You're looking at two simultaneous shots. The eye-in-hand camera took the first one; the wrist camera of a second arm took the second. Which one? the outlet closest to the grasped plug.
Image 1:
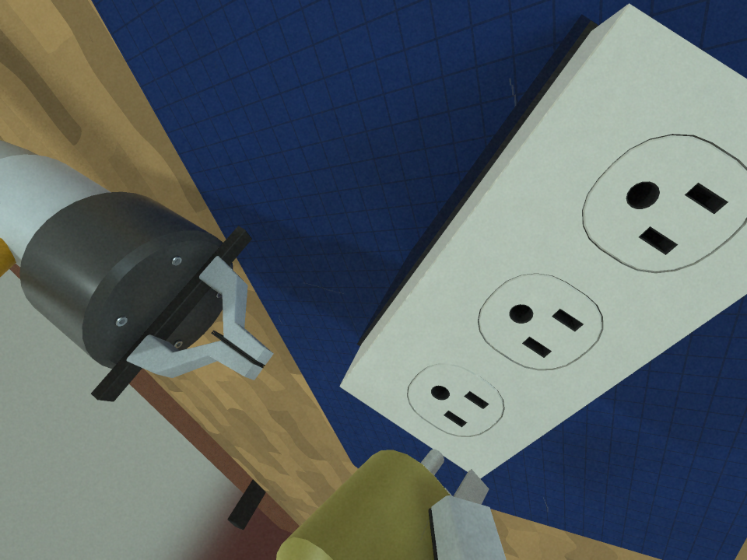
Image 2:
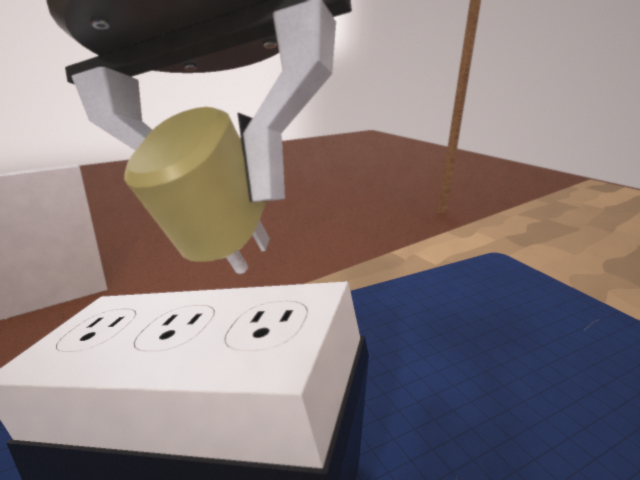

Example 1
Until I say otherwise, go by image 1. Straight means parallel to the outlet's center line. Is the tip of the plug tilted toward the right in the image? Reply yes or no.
yes
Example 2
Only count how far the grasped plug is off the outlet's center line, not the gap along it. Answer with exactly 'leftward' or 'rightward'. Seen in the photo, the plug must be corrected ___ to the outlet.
leftward
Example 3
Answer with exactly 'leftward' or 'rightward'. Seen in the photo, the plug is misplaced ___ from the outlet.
rightward
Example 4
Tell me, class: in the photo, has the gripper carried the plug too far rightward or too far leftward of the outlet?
It has carried it too far rightward.
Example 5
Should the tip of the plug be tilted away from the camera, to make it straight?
No
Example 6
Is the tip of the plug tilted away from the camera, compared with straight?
Yes
